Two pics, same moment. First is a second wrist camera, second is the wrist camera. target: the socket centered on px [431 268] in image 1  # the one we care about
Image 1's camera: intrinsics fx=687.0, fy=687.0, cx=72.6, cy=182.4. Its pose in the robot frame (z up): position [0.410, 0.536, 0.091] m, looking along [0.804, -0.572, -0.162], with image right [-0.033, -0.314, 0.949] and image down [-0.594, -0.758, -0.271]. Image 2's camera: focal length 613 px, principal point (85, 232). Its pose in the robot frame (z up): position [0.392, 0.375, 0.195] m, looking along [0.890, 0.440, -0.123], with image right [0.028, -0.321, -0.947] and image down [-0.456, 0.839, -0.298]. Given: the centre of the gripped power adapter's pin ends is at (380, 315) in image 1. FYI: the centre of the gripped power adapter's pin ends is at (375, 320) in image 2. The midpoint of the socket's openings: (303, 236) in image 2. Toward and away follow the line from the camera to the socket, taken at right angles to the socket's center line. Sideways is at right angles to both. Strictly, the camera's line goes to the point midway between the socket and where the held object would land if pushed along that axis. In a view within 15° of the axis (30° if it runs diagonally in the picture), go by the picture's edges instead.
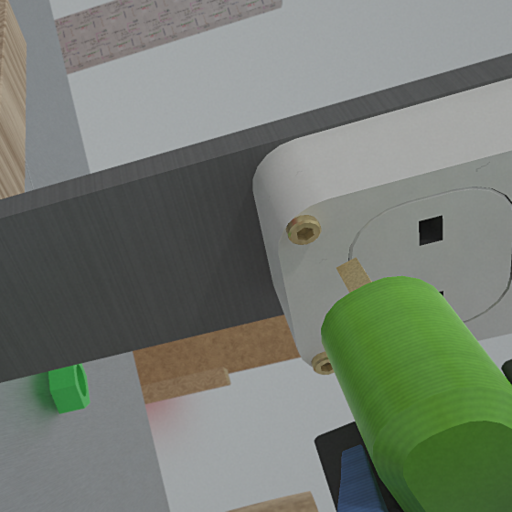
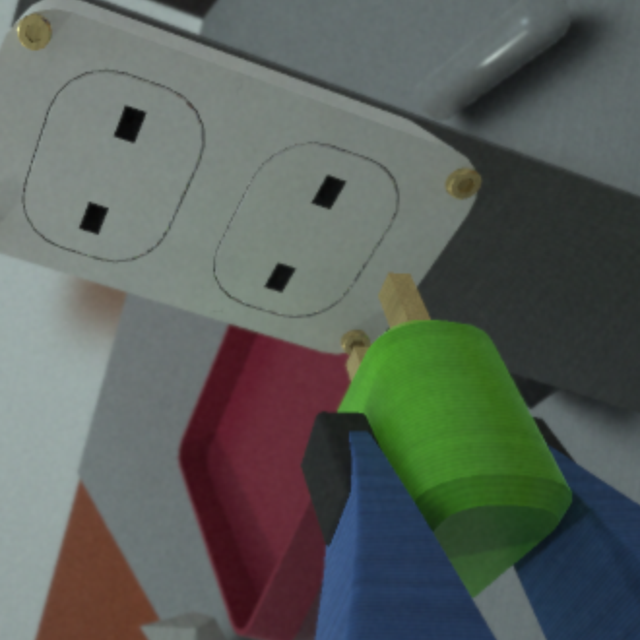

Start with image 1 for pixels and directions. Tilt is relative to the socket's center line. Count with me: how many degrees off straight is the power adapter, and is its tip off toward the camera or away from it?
14 degrees, away from the camera.
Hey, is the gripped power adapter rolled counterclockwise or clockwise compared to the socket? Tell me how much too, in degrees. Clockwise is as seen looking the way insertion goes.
18 deg counterclockwise
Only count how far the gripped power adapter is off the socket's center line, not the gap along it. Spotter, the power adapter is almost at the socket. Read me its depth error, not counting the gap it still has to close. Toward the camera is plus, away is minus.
+11.3 mm
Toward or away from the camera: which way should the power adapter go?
Away from the camera
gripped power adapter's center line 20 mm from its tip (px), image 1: (422, 386)
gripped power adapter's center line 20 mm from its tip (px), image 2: (405, 406)
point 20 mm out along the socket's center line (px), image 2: (334, 286)
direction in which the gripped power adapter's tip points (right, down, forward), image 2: [0.08, -0.66, 0.75]
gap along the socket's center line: 14.2 mm
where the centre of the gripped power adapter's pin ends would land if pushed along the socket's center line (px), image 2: (350, 283)
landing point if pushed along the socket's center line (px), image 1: (353, 263)
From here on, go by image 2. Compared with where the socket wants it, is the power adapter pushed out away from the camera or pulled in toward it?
Pushed out
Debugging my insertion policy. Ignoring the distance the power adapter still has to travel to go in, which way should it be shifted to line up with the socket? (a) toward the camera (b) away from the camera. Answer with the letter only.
a
